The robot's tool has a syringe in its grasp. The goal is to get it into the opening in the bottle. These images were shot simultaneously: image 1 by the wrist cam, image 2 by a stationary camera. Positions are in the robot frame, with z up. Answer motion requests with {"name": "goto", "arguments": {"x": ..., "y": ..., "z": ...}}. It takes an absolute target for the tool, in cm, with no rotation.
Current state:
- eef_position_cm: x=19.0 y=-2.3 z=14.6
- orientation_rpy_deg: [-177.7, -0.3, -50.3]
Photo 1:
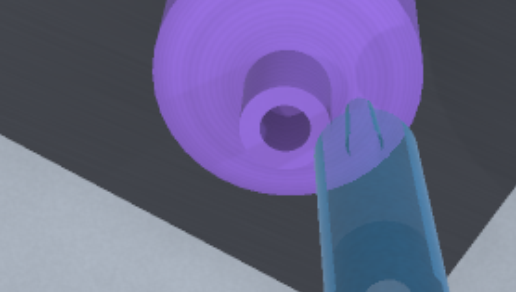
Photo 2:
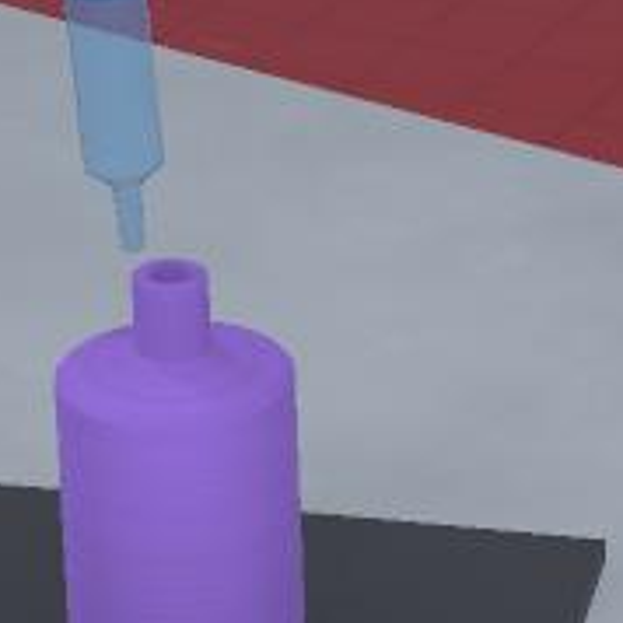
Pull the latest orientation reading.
[-177.7, -0.3, -50.3]
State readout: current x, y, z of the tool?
x=19.0 y=-2.3 z=14.6
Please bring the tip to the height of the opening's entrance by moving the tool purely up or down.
{"name": "goto", "arguments": {"x": 19.0, "y": -2.3, "z": 14.5}}
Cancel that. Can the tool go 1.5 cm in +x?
{"name": "goto", "arguments": {"x": 20.5, "y": -2.3, "z": 14.6}}
